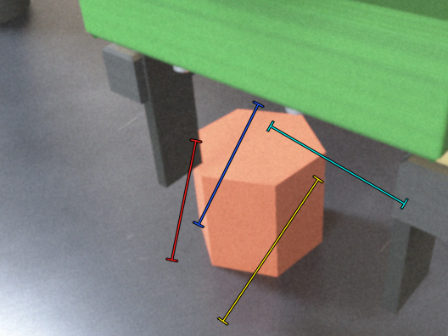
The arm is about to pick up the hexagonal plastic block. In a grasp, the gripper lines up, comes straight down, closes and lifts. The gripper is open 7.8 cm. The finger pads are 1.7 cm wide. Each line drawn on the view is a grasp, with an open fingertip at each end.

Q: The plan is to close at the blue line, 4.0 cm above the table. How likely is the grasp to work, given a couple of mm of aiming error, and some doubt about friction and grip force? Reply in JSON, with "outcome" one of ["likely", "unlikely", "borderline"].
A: {"outcome": "likely"}
